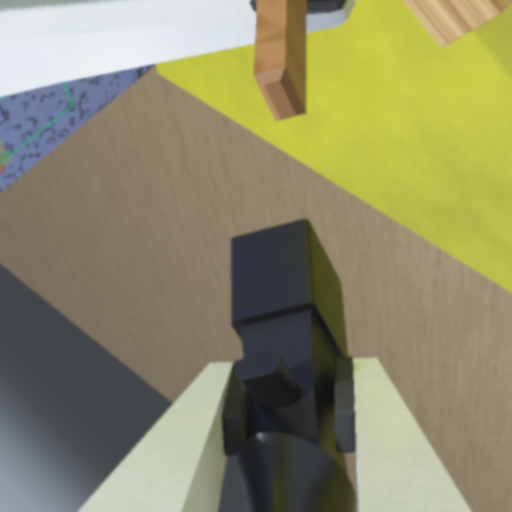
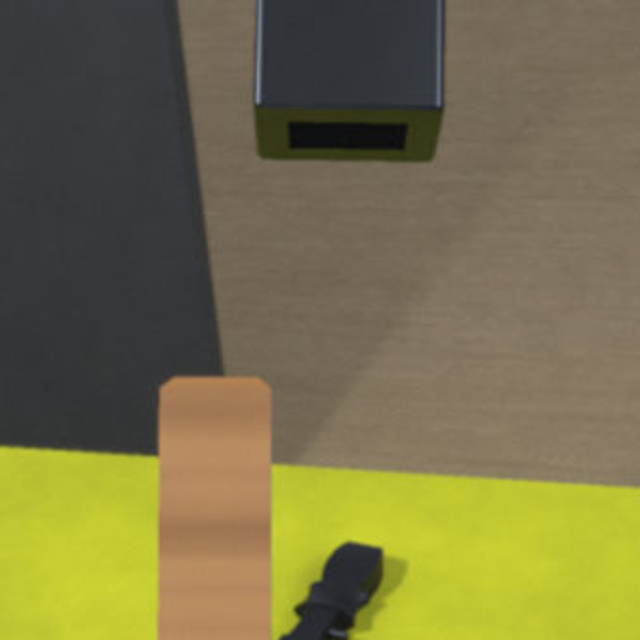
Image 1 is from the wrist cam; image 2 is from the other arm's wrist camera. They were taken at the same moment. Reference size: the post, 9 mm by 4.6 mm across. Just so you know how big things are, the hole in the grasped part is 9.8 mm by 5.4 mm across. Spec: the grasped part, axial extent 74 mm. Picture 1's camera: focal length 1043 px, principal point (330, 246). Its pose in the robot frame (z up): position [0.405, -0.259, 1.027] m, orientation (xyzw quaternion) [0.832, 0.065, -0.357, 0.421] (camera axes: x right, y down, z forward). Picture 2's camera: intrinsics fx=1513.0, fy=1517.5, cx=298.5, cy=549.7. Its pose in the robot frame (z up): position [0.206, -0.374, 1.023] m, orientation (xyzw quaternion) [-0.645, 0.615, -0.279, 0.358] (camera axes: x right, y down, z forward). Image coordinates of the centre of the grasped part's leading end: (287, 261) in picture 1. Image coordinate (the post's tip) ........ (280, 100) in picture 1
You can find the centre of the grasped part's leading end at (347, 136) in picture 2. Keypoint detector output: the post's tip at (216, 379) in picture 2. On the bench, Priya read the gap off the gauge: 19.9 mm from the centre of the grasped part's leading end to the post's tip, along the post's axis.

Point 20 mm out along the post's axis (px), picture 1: (277, 206)
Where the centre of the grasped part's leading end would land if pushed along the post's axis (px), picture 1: (289, 157)
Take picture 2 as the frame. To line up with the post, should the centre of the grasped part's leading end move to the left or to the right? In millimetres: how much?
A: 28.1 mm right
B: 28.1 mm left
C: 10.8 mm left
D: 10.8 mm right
C
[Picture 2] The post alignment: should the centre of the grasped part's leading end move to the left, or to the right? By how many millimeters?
10.8 mm left
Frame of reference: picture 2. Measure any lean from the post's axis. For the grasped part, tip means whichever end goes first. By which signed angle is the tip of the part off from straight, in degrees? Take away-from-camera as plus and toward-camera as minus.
-3°
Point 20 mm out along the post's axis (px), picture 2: (218, 145)
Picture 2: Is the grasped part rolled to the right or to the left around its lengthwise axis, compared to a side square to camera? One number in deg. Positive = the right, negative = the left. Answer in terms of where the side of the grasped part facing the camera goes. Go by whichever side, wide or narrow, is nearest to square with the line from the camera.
1
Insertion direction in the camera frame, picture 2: [0.00, 0.99, -0.10]
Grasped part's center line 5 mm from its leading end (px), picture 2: (348, 78)
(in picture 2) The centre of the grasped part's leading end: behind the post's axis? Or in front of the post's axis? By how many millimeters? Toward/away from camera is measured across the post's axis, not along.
2.6 mm in front
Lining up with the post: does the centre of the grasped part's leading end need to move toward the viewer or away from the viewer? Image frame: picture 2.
Away
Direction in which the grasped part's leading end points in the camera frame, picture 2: [-0.02, 0.99, -0.15]
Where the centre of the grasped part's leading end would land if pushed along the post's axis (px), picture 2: (348, 373)
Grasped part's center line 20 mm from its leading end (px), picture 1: (293, 387)
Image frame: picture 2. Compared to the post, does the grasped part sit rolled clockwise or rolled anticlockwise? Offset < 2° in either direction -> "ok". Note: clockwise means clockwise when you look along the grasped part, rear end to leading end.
ok
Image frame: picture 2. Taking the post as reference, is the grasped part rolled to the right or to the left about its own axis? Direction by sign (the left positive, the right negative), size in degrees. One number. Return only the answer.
0
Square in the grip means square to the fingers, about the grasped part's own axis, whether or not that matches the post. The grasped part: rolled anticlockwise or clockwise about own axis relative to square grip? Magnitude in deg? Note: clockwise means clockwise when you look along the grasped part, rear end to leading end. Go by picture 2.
16° anticlockwise
